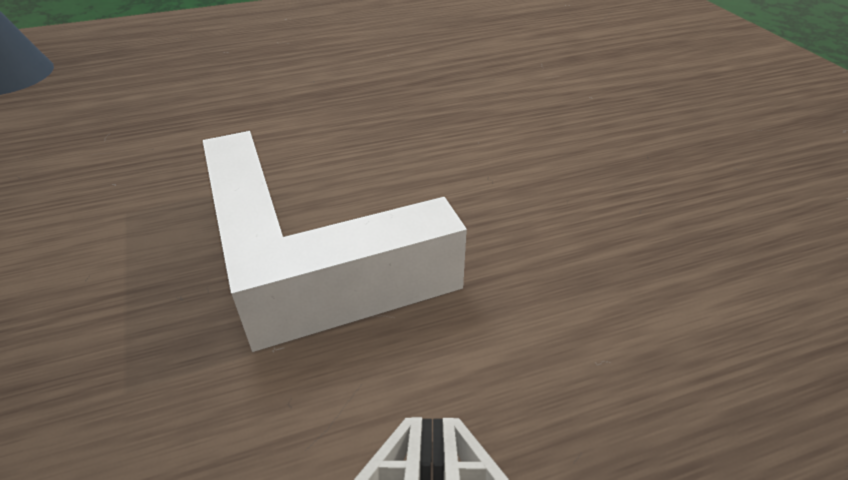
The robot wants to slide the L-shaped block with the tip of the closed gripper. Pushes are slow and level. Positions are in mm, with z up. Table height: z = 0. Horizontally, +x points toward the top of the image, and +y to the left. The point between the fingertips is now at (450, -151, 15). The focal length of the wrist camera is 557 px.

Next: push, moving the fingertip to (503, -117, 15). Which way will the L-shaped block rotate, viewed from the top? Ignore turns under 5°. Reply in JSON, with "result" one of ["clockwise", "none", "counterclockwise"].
{"result": "none"}
